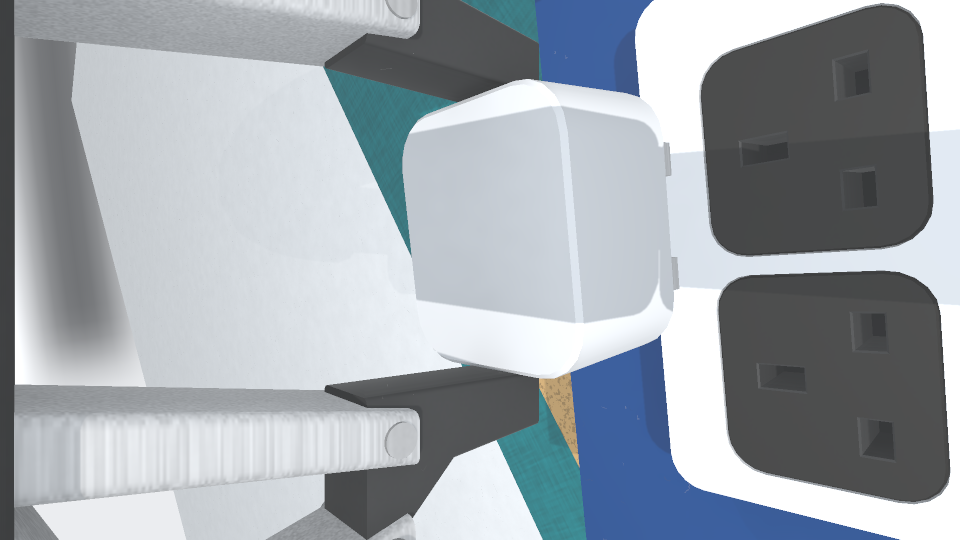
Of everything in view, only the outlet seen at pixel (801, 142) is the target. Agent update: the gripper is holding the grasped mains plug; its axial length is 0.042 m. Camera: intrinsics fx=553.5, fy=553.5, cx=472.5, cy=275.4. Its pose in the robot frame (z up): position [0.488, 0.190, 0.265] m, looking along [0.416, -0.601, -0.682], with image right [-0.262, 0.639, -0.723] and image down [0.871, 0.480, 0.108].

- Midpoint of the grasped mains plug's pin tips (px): (625, 220)
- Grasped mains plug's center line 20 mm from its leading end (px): (563, 227)
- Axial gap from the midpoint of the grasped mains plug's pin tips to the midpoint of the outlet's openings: 28.7 mm
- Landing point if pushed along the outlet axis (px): (687, 216)
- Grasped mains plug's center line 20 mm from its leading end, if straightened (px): (567, 225)
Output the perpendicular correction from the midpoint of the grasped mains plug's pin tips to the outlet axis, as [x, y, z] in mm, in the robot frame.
[-24.0, 15.8, 0.0]
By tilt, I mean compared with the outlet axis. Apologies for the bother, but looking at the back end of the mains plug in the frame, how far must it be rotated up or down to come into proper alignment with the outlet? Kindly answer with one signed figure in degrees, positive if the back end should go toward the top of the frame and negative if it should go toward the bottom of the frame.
+2°
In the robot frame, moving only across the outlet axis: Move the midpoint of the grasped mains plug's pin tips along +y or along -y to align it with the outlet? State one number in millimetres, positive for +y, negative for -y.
15.8
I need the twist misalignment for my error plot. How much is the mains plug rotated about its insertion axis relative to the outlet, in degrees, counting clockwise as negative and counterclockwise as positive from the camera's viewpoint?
-2°
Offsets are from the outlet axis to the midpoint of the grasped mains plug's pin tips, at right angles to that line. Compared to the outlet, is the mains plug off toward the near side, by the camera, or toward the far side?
Toward the far side, 23.3 mm.
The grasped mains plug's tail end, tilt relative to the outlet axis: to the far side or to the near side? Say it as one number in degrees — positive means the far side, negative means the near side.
3
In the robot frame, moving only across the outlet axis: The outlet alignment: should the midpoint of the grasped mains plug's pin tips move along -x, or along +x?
-x
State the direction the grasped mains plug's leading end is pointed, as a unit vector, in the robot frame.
[-0.04, 0.03, -1.00]
